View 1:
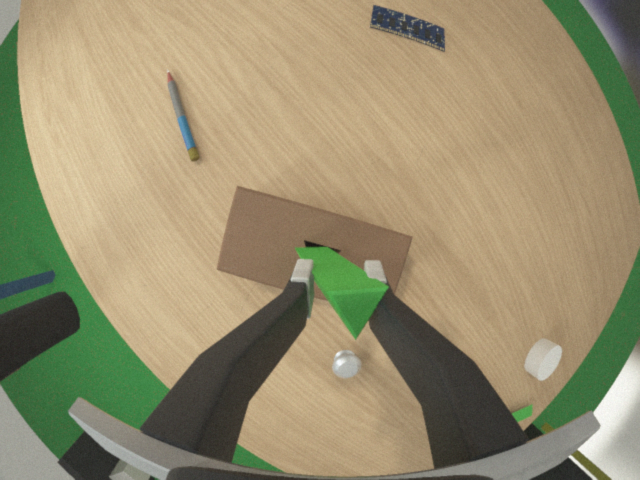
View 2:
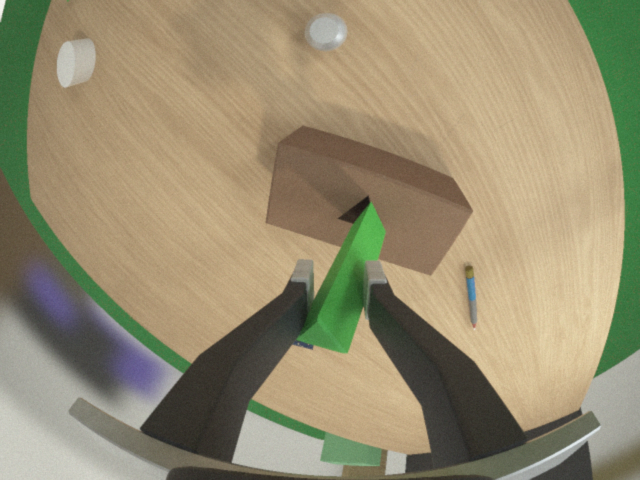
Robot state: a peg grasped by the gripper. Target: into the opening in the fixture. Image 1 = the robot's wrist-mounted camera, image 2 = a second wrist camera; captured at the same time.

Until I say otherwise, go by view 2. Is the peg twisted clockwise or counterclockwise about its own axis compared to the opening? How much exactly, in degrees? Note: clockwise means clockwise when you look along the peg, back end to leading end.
Counterclockwise, 15°
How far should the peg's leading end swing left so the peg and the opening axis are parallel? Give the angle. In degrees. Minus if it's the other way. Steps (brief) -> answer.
Leading end at [369, 219]
50 mm back along its center line: [347, 272]
If it were straight, that would be at [364, 277]
The difference has a component of 17.4 px left
At about 2.26 px/mm, that's 17.4 / 2.26 = 7.7 mm
Its back end leans asin(7.7 / 50) = 9° that way, so its leading end points right
Answer: 9
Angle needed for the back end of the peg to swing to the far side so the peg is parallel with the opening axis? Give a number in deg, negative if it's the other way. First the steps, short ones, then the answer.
If it were straight, the peg would be seen about 31° from end-on
It's seen about 30° from end-on
Its back end leans 31 - 30 = 1° to the near side, so its leading end points to the far side
Answer: 1
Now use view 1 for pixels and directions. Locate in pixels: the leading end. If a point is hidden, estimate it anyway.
[310, 256]
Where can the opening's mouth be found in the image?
[319, 256]
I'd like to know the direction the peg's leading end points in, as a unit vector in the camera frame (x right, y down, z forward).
[-0.24, -0.12, 0.96]
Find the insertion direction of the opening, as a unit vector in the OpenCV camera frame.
[-0.09, -0.09, 0.99]
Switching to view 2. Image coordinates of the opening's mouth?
[360, 215]
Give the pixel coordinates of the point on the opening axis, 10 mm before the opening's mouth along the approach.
[359, 224]
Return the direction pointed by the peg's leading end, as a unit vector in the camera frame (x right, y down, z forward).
[0.32, -0.53, 0.79]
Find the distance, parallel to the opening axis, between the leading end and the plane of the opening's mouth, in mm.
2.9 mm
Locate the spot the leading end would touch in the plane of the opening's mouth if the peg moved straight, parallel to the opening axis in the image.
[370, 216]
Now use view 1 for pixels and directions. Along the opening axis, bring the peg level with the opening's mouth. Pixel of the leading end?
[310, 255]
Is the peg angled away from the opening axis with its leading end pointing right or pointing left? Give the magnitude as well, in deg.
Left, 9°
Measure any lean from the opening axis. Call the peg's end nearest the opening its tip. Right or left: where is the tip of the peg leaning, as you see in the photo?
left
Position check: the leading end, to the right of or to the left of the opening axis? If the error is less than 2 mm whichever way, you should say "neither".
Left
